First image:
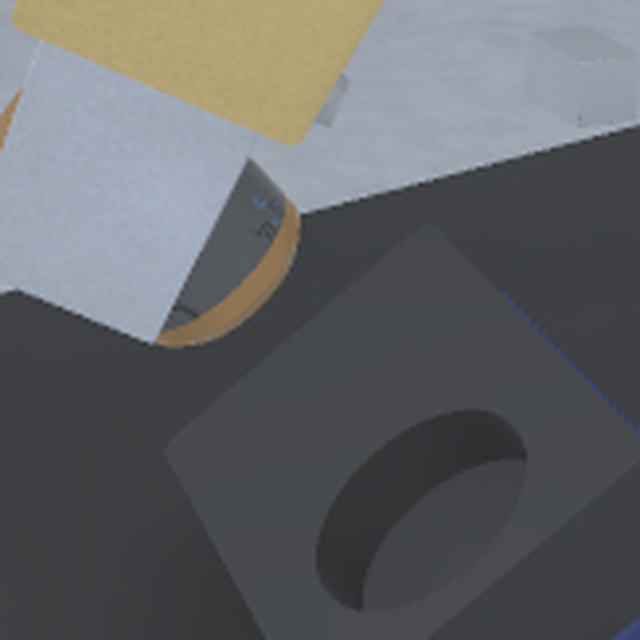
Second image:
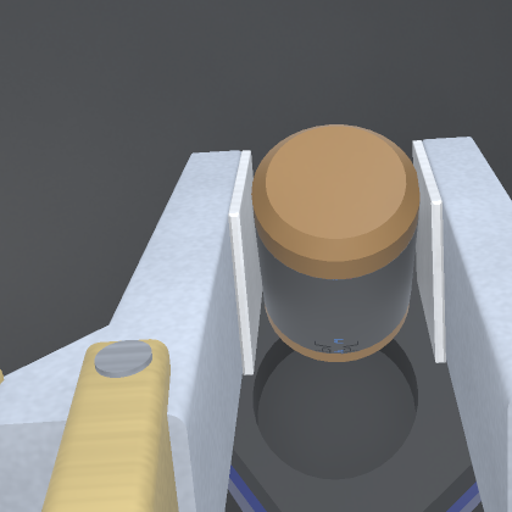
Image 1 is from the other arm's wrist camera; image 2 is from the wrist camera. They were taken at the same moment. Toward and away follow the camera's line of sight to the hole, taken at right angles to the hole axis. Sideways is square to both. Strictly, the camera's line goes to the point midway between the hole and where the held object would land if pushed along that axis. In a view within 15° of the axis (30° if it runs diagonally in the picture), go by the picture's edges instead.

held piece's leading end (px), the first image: (233, 282)
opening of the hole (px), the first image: (418, 508)
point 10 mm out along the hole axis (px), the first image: (374, 460)
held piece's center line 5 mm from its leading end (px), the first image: (206, 254)
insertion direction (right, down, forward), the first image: [0.57, 0.60, 0.56]
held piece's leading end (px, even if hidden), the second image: (337, 300)
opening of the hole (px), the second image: (335, 392)
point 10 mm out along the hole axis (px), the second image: (334, 371)
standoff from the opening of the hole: 42 mm
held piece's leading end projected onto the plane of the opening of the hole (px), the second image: (341, 402)
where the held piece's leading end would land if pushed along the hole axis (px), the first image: (432, 498)

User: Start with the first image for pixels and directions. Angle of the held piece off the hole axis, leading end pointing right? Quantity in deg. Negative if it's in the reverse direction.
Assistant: 2

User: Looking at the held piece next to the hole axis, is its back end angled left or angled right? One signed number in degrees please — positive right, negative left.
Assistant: -2

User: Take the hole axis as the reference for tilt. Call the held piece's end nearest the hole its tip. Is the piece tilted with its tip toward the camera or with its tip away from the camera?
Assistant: It's tilted 3° with its tip toward the camera.

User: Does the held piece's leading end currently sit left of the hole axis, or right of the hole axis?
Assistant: right

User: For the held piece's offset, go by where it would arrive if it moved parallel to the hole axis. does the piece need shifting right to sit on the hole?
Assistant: no

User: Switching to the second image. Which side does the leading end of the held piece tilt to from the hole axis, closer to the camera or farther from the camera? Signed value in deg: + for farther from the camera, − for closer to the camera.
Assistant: -3

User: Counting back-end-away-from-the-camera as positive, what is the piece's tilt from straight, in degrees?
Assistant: 3 degrees
